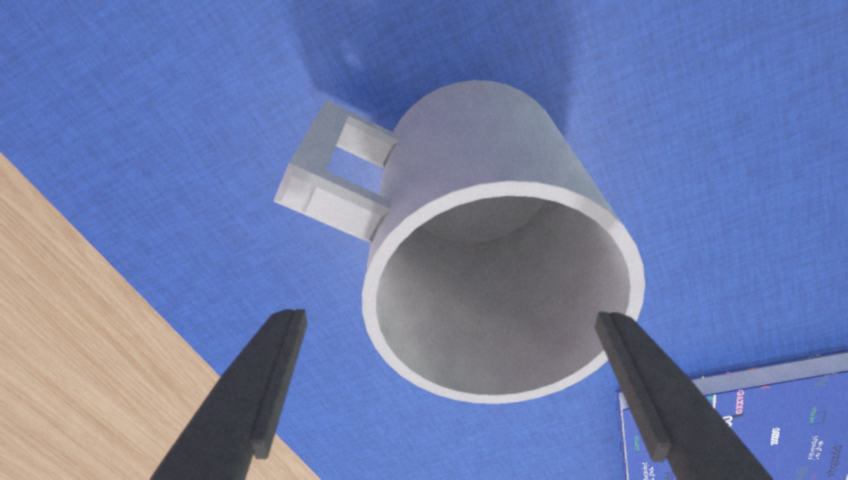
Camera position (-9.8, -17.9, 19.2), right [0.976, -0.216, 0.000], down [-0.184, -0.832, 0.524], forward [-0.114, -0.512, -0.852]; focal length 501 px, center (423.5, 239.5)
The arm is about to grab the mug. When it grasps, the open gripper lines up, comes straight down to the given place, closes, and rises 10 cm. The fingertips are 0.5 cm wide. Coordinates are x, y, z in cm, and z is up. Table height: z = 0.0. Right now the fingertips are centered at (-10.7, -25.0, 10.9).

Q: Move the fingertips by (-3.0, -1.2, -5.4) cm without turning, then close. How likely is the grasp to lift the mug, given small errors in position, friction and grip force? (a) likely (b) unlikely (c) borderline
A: a
